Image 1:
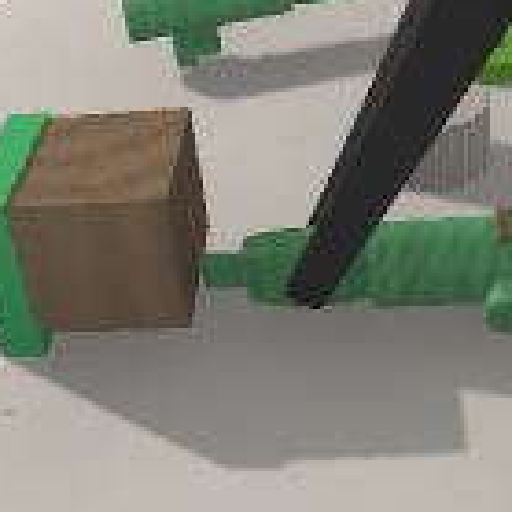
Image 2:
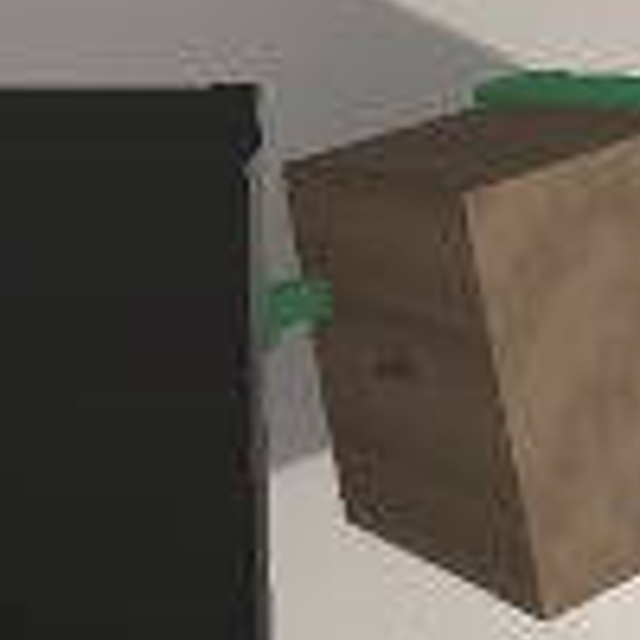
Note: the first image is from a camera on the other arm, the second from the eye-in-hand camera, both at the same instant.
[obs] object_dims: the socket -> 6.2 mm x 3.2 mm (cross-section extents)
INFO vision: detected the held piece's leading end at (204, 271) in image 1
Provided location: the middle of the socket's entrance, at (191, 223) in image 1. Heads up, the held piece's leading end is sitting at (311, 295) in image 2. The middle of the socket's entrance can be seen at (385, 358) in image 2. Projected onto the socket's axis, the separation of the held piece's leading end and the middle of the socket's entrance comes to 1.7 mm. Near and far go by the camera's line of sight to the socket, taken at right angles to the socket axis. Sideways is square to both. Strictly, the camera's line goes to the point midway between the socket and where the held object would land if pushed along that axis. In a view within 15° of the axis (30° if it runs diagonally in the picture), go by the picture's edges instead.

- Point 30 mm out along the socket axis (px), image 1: (366, 213)
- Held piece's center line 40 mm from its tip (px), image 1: (439, 262)
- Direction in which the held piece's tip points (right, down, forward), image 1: [-0.99, 0.05, 0.13]
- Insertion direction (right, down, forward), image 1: [-0.99, 0.07, 0.09]
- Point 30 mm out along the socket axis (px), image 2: (53, 485)
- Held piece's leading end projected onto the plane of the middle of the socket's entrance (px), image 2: (327, 289)
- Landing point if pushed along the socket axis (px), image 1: (194, 271)

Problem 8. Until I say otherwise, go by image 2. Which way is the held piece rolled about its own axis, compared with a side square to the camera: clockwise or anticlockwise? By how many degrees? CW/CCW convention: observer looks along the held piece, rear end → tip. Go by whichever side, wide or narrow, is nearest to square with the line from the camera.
Hard to tell from this view: somewhere between 18.0° clockwise and 23.0° anticlockwise. A closer look or another angle would help.

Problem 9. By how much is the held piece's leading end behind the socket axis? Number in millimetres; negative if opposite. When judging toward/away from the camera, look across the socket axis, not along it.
5.1

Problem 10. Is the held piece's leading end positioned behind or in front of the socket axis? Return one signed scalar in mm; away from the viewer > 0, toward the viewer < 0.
5.1

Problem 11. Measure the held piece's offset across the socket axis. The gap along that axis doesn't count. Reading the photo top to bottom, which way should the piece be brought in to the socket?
Toward the bottom

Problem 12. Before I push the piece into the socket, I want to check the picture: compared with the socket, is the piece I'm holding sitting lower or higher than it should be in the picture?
higher

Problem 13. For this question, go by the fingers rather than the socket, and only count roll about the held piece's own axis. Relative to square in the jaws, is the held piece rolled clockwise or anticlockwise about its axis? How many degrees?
Can't tell exactly from this view: probably between 9.0° anticlockwise and 49.0° anticlockwise. I'd look again from closer, or from another side.

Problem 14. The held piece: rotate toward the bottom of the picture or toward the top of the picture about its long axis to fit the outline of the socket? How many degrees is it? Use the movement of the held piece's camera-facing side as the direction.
Can't tell exactly from this view: somewhere between 1.0° down and 41.0° down. I'd look again from closer, or from another side.
